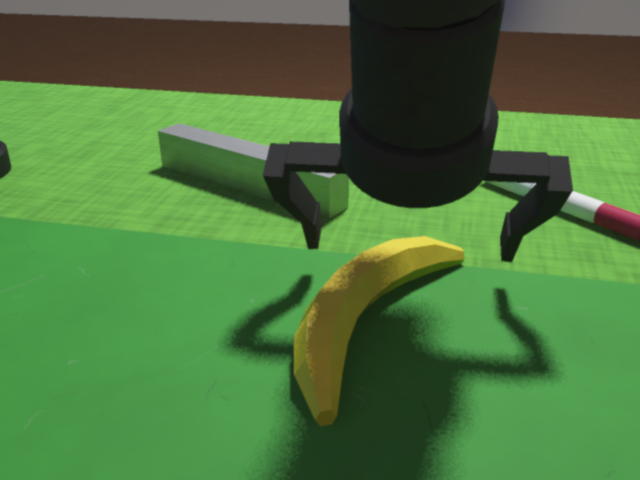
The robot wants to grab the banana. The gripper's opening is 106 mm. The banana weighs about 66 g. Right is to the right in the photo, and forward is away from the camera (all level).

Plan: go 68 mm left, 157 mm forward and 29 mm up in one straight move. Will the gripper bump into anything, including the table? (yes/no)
no
